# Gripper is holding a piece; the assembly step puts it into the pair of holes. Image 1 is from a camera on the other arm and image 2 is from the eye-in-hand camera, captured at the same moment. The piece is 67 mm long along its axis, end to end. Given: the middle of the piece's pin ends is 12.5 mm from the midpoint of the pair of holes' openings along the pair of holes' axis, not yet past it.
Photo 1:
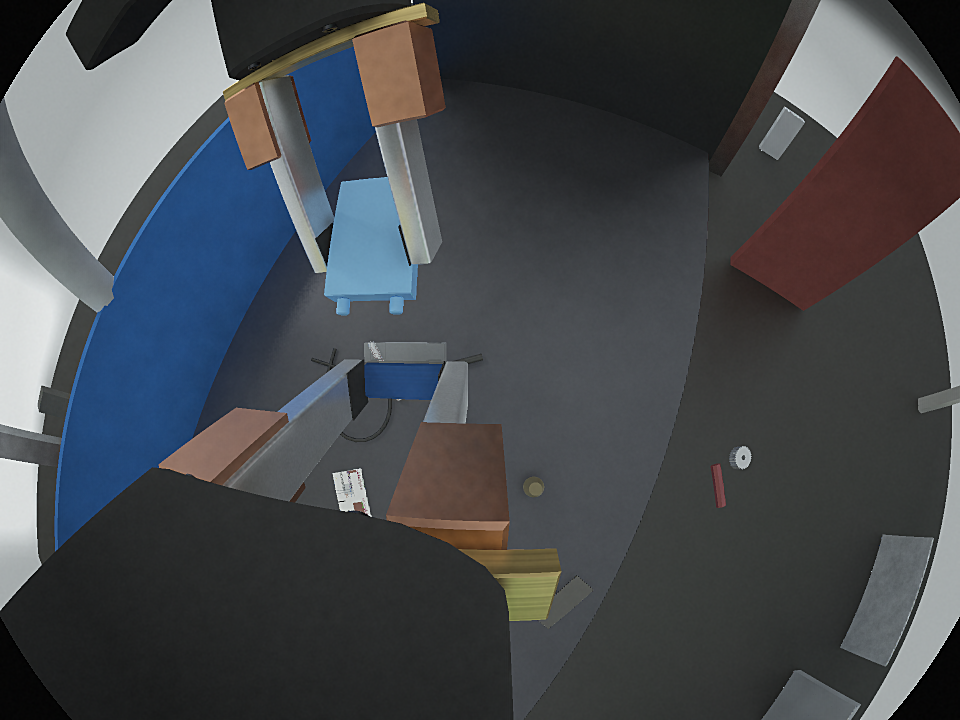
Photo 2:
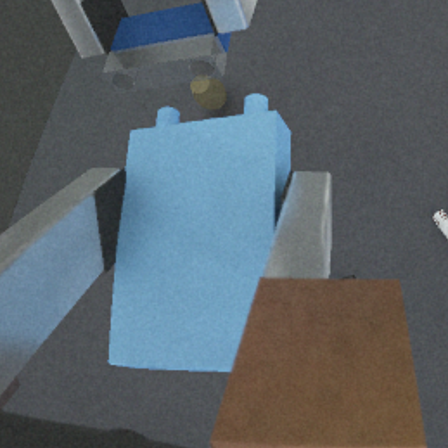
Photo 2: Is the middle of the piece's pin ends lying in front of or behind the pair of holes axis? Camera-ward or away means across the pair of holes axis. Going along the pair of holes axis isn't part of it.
In front

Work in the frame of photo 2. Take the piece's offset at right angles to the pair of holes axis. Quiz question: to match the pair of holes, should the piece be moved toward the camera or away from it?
Away from it

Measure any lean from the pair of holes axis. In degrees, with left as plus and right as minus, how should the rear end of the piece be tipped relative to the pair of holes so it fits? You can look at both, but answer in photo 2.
+6°

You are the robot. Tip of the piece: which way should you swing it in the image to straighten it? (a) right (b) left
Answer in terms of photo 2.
a

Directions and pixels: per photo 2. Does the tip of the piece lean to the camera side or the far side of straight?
It leans to the camera side, by 8°.

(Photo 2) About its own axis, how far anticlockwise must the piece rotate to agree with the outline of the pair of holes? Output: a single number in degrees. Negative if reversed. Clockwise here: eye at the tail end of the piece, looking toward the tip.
-1

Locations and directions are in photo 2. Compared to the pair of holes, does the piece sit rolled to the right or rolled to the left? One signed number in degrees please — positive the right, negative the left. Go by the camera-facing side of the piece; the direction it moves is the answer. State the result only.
-1

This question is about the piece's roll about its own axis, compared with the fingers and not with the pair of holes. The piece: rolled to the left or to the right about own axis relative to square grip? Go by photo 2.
Left

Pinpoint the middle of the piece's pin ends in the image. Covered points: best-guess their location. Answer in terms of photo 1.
x=368, y=313

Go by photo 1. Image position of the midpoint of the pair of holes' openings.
x=405, y=342

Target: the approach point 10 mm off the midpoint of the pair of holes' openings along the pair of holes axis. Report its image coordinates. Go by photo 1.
x=405, y=319

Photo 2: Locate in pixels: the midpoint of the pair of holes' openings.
x=160, y=75

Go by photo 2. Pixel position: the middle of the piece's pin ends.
x=211, y=104

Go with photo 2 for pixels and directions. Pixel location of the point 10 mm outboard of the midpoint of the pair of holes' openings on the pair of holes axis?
x=153, y=102

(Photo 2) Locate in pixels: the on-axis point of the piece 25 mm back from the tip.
x=204, y=194

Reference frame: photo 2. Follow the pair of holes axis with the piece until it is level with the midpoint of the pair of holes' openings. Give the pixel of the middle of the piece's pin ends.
x=218, y=68

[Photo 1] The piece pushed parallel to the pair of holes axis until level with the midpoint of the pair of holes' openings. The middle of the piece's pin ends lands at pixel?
x=368, y=342

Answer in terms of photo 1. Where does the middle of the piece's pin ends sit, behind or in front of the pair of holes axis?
Behind

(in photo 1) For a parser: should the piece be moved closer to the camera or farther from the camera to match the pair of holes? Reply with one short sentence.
It should be moved closer to the camera.
